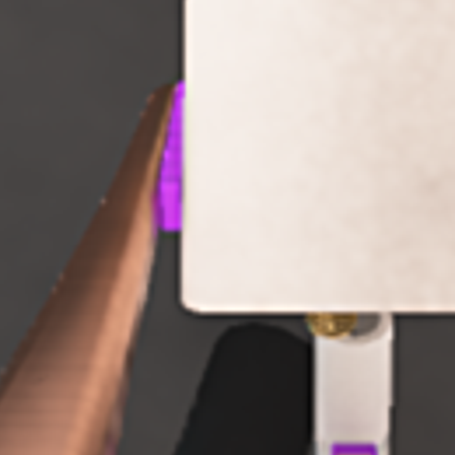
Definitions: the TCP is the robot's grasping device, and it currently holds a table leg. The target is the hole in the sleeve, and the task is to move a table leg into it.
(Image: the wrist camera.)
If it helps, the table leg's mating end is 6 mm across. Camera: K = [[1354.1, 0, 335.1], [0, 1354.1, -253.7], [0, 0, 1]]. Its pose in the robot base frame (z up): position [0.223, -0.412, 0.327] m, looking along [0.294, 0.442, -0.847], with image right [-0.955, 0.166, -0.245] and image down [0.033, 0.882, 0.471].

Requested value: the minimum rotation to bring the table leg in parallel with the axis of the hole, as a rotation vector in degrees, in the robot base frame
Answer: [0, 0, 0]
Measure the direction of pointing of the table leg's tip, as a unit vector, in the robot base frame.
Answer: [0.13, 0.97, 0.19]
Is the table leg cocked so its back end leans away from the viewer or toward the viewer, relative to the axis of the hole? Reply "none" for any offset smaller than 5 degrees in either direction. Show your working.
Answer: Tip at (331, 322)
30 mm back along its center line: (333, 101)
If it were straight, that would be at (333, 101)
The difference has a component of 0.1 px toward the viewer
At about 5.02 px/mm, that's 0.1 / 5.02 = 0.0 mm
Its back end leans asin(0.0 / 30) = 0° that way
=> none
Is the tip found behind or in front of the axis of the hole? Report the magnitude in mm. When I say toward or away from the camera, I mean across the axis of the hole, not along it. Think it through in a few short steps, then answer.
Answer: Tip at (331, 322), hole at (354, 317)
Gap along the axis ≈ 4.2 mm
Pushed straight in, it lands at (331, 350)
Its miss has a component of 33.5 px toward the viewer
Scale that way ≈ 5.96 px/mm
Offset = 33.5 / 5.96 = 5.6 mm
=> in front, 5.6 mm
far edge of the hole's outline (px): (354, 299)
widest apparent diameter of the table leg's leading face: 49 px
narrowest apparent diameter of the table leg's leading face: 35 px
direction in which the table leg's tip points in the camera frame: [-0.01, 0.95, 0.31]
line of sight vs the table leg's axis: 49 degrees
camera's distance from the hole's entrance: 18.1 cm
